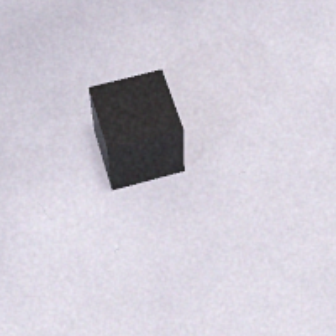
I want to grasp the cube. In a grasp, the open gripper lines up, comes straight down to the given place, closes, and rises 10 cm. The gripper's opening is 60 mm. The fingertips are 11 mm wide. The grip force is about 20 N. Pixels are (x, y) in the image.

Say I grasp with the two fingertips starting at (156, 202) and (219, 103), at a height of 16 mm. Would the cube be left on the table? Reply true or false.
true
